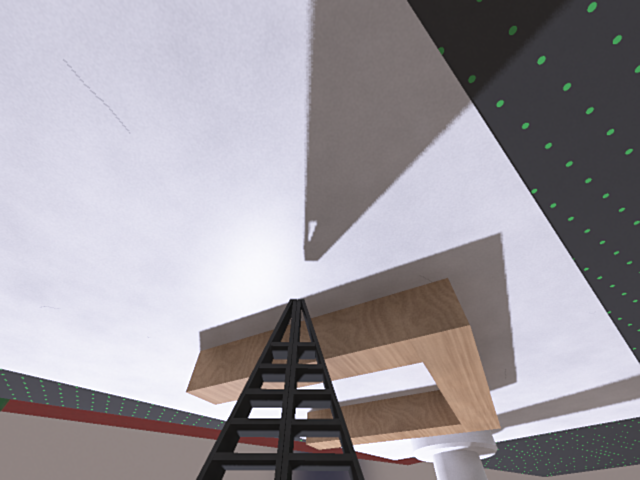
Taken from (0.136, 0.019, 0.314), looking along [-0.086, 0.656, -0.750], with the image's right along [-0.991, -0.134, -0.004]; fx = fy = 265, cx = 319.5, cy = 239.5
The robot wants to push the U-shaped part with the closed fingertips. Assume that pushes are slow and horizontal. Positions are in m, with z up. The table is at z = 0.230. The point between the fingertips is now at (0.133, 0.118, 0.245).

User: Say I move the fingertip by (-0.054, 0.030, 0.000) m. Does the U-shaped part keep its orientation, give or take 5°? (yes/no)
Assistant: no

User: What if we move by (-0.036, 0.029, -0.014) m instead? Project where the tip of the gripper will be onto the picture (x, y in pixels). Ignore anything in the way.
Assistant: (358, 319)
